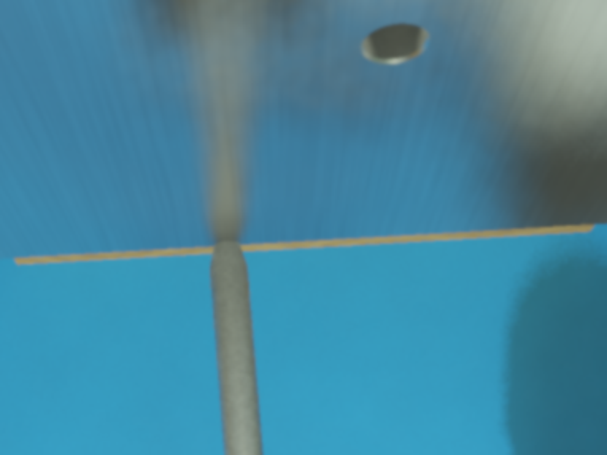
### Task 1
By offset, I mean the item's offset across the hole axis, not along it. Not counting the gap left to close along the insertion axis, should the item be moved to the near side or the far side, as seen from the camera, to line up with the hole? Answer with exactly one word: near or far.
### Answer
near
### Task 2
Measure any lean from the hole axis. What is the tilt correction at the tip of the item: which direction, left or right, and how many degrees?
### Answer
Right, 2°
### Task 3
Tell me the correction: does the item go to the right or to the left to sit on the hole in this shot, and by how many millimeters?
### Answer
To the right, 17.4 millimeters
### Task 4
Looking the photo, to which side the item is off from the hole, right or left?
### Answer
Left
